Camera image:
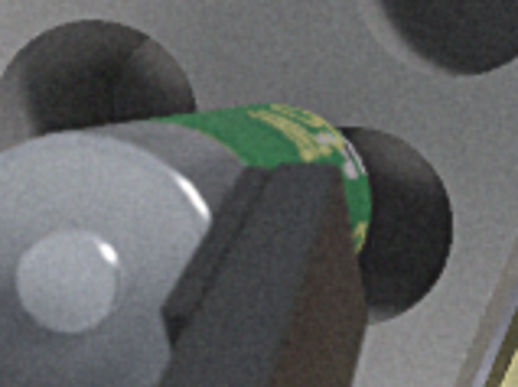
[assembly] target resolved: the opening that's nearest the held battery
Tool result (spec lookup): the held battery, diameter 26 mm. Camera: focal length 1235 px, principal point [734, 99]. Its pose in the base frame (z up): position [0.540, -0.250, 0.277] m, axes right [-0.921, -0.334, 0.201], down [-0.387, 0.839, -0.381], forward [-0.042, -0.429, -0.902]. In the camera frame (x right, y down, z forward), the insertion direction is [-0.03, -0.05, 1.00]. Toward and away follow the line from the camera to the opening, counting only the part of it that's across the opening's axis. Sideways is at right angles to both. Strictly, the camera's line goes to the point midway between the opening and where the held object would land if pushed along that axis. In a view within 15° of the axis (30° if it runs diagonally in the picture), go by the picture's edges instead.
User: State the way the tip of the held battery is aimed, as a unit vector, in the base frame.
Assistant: [0.00, -0.46, -0.89]

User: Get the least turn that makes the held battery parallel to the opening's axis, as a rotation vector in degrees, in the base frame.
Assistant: [0, 0, 0]

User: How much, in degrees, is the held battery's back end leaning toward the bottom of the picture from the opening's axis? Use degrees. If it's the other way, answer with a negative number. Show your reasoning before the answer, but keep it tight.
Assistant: Tip at [270, 203]
50 mm back along its center line: [74, 278]
If it were straight, that would be at [73, 276]
The difference has a component of 2.1 px toward the bottom of the picture
At about 11.28 px/mm, that's 2.1 / 11.28 = 0.2 mm
Its back end leans asin(0.2 / 50) = 0° that way
Answer: 0

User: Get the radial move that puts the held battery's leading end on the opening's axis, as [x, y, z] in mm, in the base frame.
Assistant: [-9.1, 0.9, -0.5]

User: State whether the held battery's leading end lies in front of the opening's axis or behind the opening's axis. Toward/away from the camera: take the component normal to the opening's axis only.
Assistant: behind
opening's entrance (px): [351, 226]
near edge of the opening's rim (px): [444, 185]
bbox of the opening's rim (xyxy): [249, 126, 453, 326]
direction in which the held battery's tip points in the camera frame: [-0.03, -0.05, 1.00]
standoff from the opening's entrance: 8.5 mm
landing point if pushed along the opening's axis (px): [292, 194]
